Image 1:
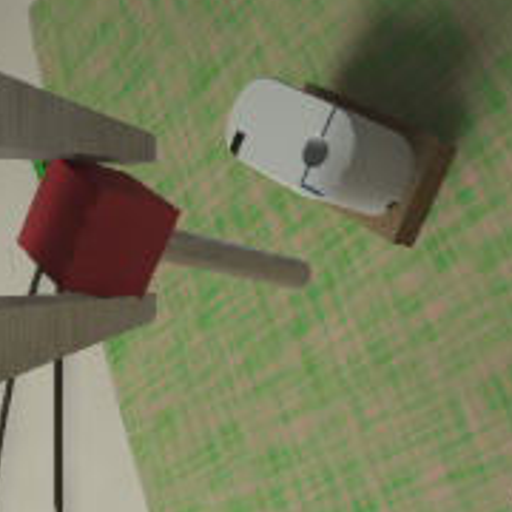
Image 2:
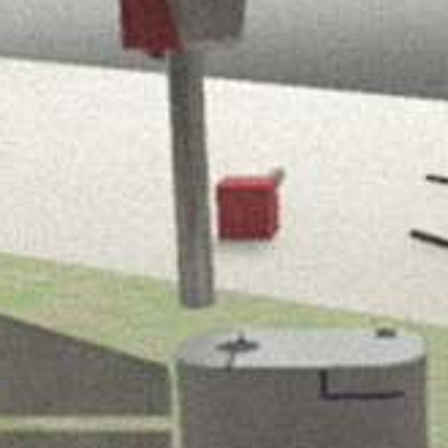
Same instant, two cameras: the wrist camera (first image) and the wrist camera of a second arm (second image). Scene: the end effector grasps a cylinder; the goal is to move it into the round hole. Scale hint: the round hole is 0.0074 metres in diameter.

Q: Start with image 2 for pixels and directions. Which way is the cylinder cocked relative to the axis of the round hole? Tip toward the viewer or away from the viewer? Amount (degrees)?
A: 2° away
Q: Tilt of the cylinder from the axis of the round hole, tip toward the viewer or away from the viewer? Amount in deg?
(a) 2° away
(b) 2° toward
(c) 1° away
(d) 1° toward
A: a
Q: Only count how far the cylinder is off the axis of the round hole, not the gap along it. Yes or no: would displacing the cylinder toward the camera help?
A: Yes
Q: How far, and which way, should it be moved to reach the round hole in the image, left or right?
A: 6.6 mm right
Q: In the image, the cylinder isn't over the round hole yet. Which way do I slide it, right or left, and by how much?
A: Right, 6.6 mm
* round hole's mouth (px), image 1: (315,151)
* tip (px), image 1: (299,274)
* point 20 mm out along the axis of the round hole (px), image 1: (256,130)
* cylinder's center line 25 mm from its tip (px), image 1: (221,256)
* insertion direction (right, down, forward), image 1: [0.67, 0.15, 0.73]
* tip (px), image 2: (197,304)
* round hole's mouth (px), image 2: (237,346)
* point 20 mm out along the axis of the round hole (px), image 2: (231,229)
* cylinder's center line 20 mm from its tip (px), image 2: (191,197)
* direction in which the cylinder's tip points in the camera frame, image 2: [0.01, 0.93, 0.37]
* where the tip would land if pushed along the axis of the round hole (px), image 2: (197,305)
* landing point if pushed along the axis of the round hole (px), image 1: (299,274)
